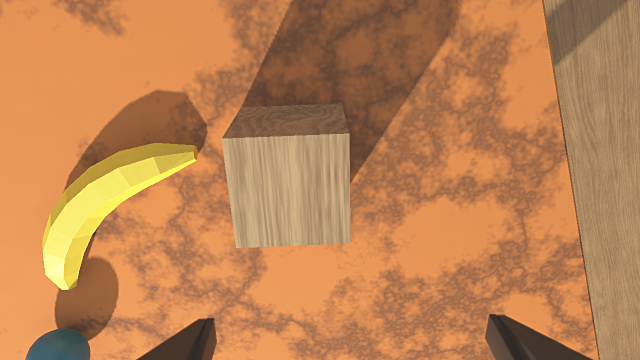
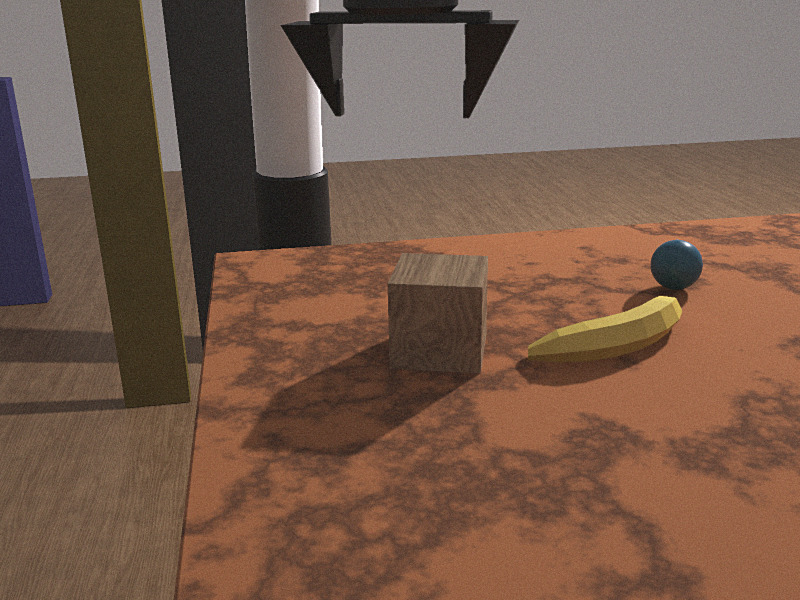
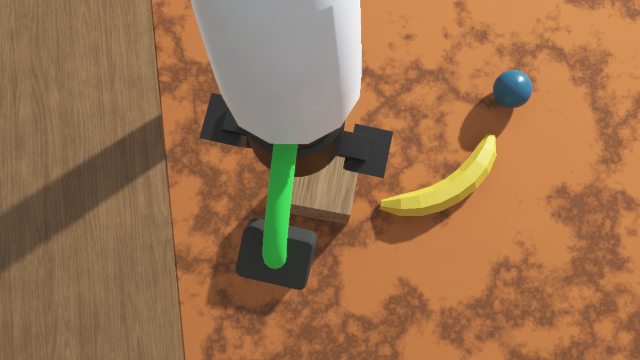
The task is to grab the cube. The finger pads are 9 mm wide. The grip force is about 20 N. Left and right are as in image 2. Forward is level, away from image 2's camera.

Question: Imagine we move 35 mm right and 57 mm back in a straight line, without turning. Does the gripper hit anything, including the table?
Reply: No.
